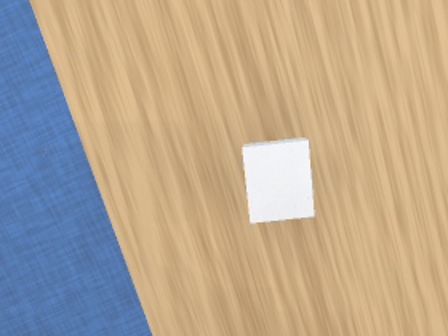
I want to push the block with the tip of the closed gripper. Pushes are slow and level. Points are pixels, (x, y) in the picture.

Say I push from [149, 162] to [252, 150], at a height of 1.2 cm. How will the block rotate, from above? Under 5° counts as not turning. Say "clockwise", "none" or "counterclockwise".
clockwise
